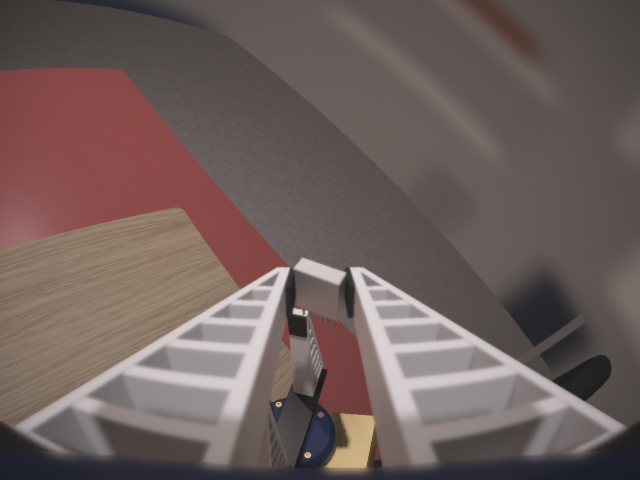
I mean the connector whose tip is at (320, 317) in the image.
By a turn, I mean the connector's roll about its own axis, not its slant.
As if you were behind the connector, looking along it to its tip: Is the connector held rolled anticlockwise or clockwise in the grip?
Clockwise
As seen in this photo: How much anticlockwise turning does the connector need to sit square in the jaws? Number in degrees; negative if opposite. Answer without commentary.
27
